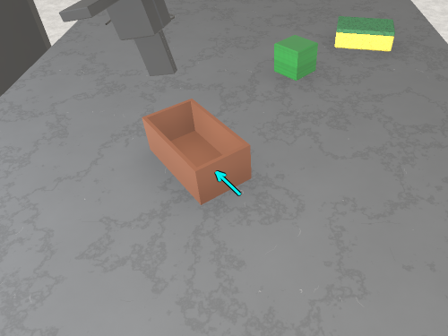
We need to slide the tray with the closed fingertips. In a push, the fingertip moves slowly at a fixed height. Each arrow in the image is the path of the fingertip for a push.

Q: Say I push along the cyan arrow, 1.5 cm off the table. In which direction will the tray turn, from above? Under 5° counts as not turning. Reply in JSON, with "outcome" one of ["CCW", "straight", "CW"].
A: {"outcome": "straight"}
